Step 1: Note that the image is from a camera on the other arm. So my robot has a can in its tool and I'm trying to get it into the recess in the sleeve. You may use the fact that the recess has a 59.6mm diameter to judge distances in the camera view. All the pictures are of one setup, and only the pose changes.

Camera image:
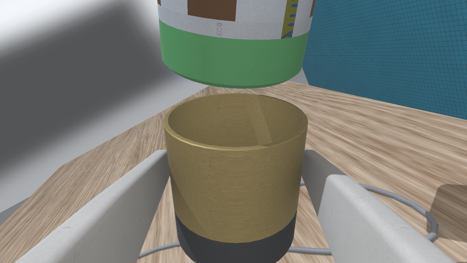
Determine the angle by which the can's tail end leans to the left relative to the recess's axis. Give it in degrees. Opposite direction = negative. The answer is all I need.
-4

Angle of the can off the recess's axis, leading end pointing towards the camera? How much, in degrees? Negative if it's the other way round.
-8

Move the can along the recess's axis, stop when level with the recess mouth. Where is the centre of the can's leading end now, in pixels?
[232, 112]

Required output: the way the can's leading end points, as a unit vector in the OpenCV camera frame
[-0.07, 0.83, 0.55]

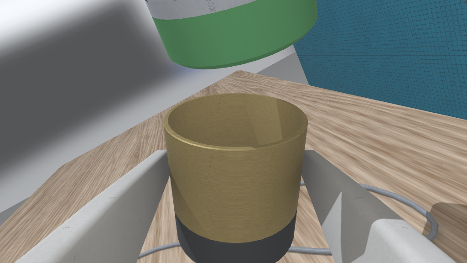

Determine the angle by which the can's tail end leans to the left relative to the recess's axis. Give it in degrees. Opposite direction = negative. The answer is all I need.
14

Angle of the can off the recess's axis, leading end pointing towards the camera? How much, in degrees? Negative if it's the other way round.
-12

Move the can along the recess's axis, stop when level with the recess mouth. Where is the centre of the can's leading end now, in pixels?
[240, 116]

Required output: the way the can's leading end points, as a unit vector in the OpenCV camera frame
[0.25, 0.77, 0.59]

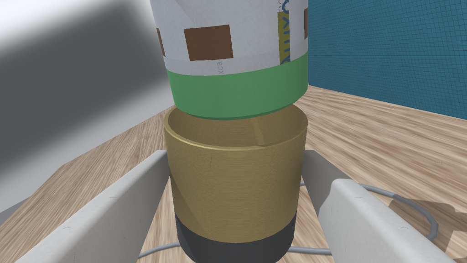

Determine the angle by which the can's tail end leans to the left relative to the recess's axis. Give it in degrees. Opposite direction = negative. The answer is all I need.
7

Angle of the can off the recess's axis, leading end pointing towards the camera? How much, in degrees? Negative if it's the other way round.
-2

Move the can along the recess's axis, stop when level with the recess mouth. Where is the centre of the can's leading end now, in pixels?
[240, 113]

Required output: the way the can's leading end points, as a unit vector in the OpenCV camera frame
[0.12, 0.88, 0.46]

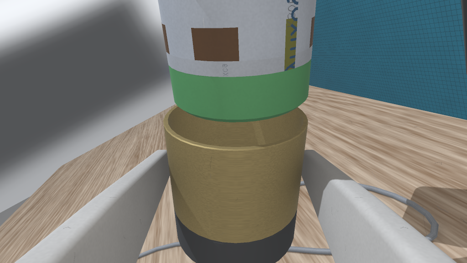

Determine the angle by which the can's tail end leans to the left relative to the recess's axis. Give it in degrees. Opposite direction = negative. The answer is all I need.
3

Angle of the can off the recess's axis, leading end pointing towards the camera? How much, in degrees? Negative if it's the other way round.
-2

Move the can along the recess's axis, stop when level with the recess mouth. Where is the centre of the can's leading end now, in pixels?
[240, 113]

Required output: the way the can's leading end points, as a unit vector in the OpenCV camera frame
[0.05, 0.88, 0.47]

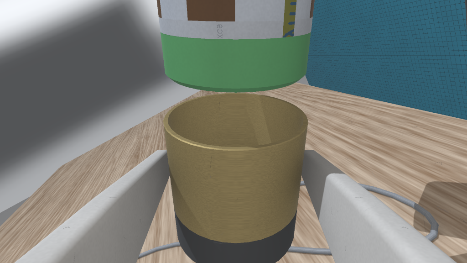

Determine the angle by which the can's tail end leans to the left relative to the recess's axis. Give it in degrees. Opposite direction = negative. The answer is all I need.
0

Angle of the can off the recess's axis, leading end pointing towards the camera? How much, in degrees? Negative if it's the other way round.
0

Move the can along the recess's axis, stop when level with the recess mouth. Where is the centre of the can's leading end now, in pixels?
[235, 114]

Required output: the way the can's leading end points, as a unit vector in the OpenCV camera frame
[0.00, 0.90, 0.44]

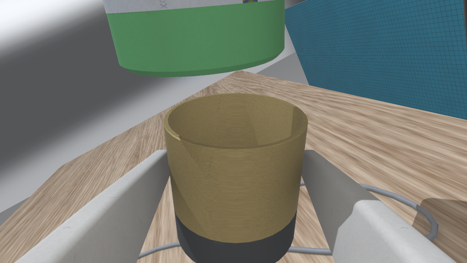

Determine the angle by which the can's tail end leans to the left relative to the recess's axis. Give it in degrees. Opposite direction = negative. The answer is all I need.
4

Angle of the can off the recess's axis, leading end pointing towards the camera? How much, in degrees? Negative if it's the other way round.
0

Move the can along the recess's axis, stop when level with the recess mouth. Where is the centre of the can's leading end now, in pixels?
[207, 127]

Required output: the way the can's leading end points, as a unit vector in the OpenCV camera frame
[0.07, 0.90, 0.43]
